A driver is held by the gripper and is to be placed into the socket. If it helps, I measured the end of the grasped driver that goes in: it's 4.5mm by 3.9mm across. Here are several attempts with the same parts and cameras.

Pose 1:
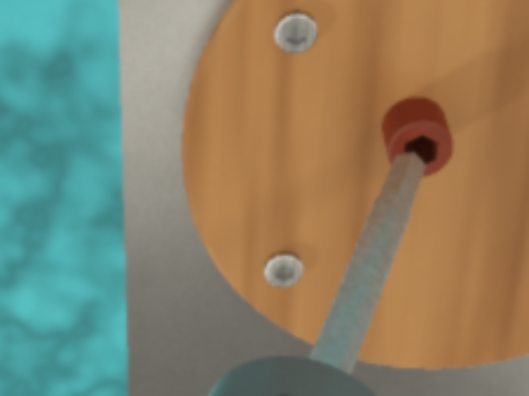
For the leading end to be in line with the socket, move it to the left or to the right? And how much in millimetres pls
1.8 mm right
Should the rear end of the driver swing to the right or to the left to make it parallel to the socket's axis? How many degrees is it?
18° right
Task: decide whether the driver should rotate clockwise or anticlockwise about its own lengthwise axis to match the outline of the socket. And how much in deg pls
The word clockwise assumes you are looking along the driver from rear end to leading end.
13° anticlockwise
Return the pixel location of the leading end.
(408, 166)
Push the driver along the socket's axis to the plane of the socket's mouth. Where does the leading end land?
(405, 152)

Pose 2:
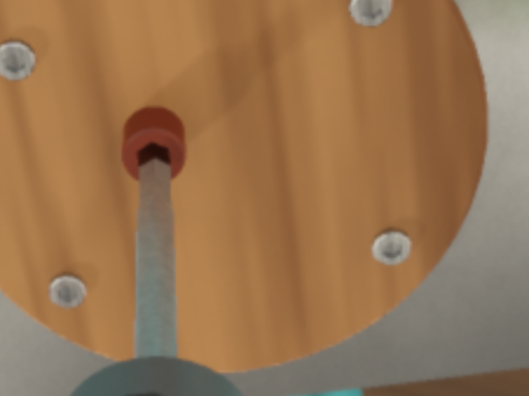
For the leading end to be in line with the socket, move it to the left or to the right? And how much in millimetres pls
0.2 mm left
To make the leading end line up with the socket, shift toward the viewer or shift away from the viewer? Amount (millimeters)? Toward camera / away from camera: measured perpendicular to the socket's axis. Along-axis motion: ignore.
1.1 mm toward
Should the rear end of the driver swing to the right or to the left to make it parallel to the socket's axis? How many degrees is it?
0°
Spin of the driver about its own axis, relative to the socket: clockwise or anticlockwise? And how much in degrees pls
9° clockwise
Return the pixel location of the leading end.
(155, 173)
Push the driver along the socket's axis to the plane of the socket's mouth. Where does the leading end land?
(155, 166)

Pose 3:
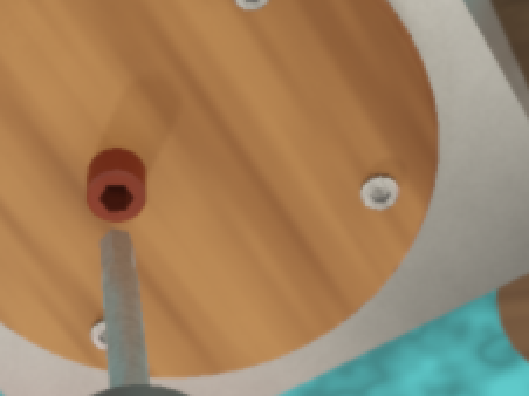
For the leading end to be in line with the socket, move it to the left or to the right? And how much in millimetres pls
0.1 mm left
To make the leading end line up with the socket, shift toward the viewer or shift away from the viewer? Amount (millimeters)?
1.0 mm toward
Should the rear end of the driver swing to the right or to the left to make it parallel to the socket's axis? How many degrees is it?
3° left
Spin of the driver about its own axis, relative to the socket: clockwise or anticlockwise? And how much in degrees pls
15° clockwise
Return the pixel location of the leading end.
(116, 242)
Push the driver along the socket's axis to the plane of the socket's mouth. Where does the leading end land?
(117, 205)

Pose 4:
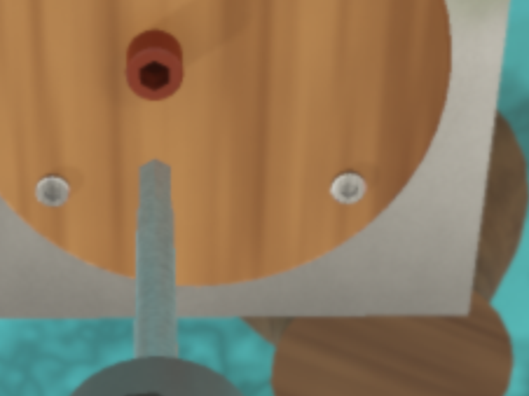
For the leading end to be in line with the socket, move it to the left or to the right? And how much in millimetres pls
0.0 mm
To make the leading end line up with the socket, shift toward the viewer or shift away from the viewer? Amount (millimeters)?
0.0 mm
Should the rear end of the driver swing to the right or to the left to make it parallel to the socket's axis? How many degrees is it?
0°
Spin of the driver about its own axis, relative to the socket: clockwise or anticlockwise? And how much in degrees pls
0°
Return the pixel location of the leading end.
(155, 173)
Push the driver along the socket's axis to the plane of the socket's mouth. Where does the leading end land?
(154, 75)

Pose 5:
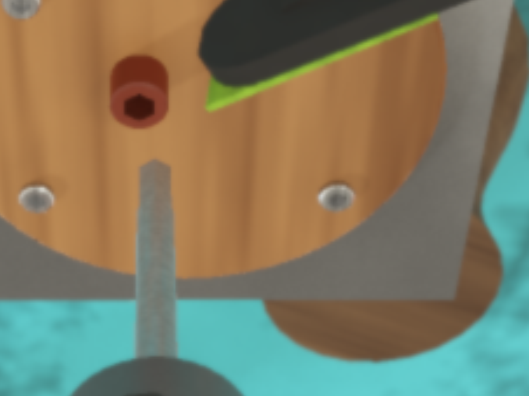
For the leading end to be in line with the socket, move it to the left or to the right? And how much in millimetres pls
2.1 mm left
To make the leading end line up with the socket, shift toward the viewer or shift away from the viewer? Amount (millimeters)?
4.9 mm away
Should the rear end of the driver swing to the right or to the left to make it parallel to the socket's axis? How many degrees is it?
0°
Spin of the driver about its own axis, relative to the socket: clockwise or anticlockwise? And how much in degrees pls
0°
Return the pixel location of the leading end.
(155, 173)
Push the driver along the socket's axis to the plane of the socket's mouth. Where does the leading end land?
(155, 78)
